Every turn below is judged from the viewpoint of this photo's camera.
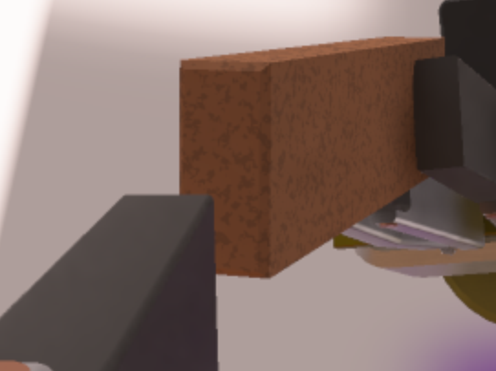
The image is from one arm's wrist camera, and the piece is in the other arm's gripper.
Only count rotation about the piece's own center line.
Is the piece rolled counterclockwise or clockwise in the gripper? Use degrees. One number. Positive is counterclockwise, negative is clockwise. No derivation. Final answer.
-9
